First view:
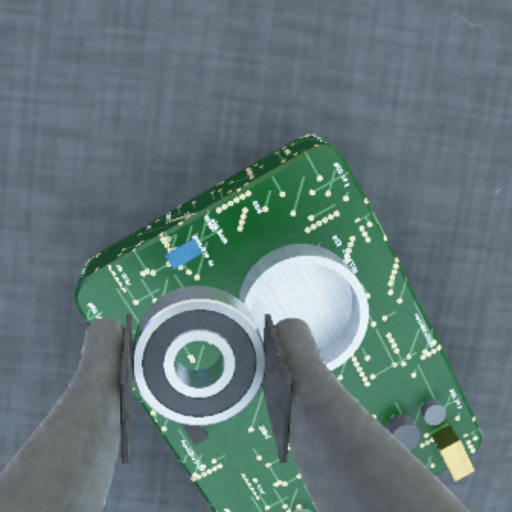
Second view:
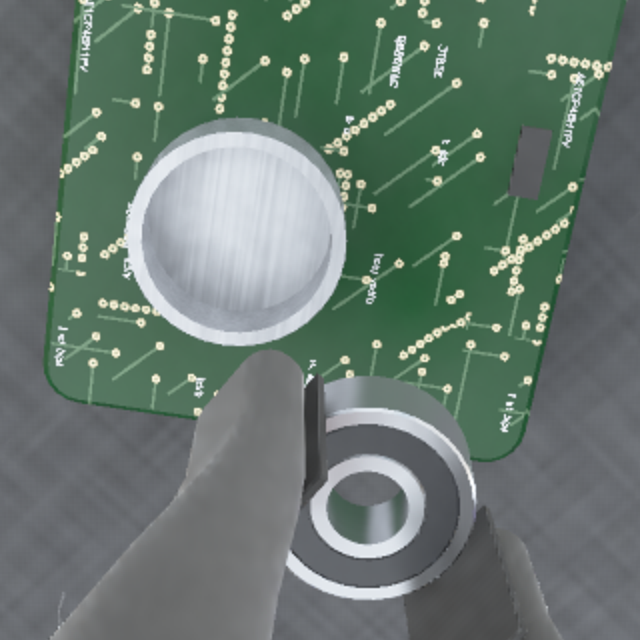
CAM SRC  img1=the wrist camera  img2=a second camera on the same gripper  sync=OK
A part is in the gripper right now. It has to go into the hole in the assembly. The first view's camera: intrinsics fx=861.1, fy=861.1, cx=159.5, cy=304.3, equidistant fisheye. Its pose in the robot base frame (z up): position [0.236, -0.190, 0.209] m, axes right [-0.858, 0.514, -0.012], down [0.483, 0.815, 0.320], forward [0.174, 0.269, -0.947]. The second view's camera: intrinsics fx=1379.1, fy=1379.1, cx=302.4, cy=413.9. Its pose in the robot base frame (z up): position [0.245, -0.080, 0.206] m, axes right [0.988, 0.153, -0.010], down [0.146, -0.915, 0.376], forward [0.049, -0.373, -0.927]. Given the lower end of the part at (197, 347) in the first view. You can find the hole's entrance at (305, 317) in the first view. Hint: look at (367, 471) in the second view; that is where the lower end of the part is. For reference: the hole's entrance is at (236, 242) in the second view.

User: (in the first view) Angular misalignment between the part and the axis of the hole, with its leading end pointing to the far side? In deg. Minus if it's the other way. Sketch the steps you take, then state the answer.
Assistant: Leading end at (197, 347)
10 mm back along its center line: (199, 367)
If it were straight, that would be at (199, 369)
The difference has a component of 2.3 px to the near side
At about 5.64 px/mm, that's 2.3 / 5.64 = 0.4 mm
Its rear end leans asin(0.4 / 10) = 2° that way, so its leading end points to the far side
Answer: 2
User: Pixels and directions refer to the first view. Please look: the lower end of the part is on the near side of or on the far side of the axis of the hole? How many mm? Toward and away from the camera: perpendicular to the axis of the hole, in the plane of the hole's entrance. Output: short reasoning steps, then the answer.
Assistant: The first view: leading end at (197, 347), hole at (305, 317)
The second view: leading end at (367, 471), hole at (236, 242)
Let g be the gap along the axis, d the offset away from the first view's camera, and s the offset to the right in the first view
s ≈ -21.3 mm
In the first view it looks -2.9 mm out along the axis: 0.37 g + 0.92 d + 0.15 s = -2.9
In the second view it looks 21.2 mm out along the axis: 0.26 g - 0.95 d - 0.19 s = 21.2
Solving: g = 27.2 mm, d = -10.6 mm
Answer: 10.6 mm to the near side
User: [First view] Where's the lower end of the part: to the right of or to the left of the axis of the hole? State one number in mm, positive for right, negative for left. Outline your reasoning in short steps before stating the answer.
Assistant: Leading end at (197, 347), hole at (305, 317)
Gap along the axis ≈ 27.4 mm
Pushed straight in, it lands at (193, 298)
Its miss has a component of 103.5 px left
Scale that way ≈ 4.85 px/mm
Offset = 103.5 / 4.85 = 21.3 mm
Answer: -21.3
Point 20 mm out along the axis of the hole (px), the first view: (321, 353)
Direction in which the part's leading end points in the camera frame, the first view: [0.00, -0.28, 0.96]
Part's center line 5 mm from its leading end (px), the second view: (367, 492)
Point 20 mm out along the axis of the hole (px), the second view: (226, 289)
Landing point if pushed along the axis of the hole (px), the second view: (360, 381)
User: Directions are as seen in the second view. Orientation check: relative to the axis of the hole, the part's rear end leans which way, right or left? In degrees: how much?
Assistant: 2 deg left
